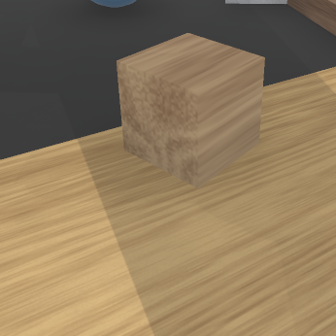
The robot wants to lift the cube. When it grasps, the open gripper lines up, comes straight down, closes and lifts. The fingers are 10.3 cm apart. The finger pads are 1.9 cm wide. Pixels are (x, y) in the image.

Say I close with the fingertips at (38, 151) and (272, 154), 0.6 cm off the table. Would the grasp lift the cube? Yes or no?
No
